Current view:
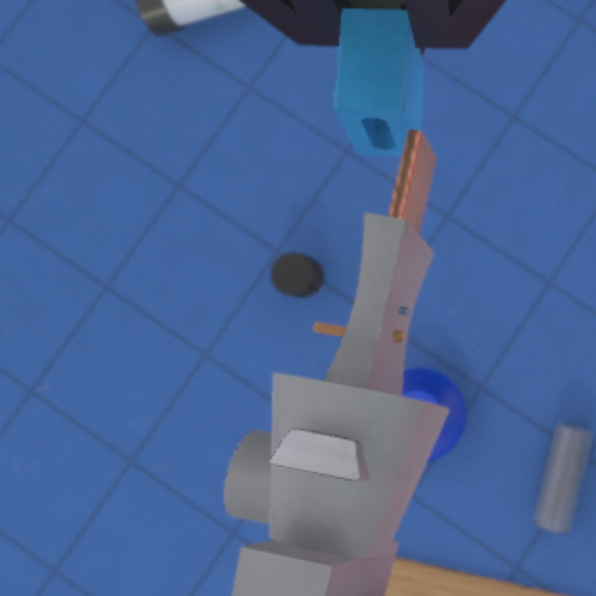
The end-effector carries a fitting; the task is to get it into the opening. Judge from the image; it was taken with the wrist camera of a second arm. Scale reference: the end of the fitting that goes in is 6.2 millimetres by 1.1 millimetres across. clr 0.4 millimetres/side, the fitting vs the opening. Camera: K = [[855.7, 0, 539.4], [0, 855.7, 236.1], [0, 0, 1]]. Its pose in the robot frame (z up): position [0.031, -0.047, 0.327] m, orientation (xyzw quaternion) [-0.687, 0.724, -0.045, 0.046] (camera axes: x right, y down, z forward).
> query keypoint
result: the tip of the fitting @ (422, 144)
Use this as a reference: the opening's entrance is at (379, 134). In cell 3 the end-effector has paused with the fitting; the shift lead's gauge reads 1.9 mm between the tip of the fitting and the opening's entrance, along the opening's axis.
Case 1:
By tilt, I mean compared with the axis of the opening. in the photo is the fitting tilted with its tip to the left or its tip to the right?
right
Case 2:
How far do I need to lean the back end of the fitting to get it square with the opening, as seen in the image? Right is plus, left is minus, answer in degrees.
9.5°
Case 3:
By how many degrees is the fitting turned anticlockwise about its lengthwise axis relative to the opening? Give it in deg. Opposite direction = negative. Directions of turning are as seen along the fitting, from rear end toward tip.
+5.8
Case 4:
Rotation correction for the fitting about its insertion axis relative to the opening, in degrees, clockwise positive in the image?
+5.8
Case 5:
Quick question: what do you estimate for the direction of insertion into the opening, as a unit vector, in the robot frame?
[0.99, -0.07, -0.12]
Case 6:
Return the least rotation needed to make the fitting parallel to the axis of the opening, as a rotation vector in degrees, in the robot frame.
[1, 0, 10]
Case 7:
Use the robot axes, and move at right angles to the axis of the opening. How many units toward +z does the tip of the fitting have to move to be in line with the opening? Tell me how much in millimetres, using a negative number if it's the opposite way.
-2.9
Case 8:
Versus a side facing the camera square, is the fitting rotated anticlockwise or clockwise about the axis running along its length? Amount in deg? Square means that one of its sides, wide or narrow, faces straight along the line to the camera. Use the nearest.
anticlockwise, 16.5 deg
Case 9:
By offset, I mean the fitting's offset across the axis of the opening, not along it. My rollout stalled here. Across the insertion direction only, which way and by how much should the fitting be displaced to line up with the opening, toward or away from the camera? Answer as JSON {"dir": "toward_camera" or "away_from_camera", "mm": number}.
{"dir": "away_from_camera", "mm": 3.6}
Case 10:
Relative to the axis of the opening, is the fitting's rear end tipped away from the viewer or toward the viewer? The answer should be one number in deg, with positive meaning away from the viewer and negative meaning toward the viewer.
+1.9
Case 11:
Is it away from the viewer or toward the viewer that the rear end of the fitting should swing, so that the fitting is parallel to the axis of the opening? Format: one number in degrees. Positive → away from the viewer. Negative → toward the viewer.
-1.9
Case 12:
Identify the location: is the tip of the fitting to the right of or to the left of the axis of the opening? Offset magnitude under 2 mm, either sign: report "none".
right
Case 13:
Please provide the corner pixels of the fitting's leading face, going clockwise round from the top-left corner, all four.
(406, 128), (421, 130), (437, 159), (424, 157)
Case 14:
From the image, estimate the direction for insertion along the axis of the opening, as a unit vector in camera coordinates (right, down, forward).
[0.02, -0.97, 0.24]
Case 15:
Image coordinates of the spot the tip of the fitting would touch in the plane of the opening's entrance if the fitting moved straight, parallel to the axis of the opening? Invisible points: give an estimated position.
(424, 121)
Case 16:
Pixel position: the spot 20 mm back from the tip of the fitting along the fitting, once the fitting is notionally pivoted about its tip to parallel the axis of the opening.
(408, 416)
